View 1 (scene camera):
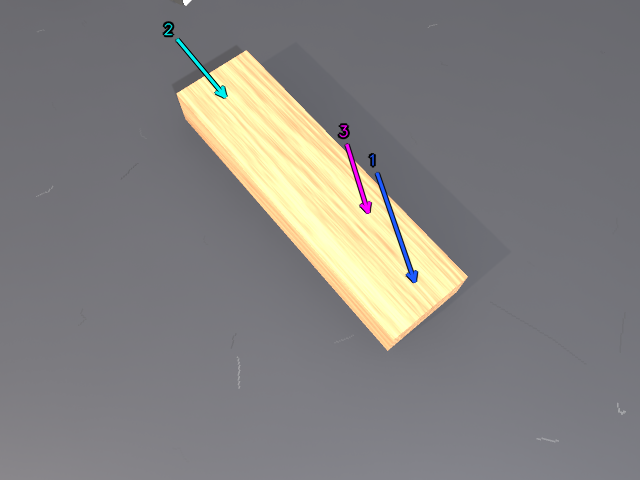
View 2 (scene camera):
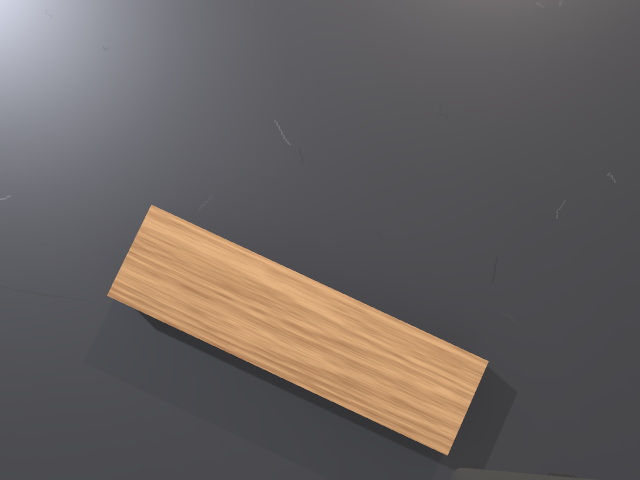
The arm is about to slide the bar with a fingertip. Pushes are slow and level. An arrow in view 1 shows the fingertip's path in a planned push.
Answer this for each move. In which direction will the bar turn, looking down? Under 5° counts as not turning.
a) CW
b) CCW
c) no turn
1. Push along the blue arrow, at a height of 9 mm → a
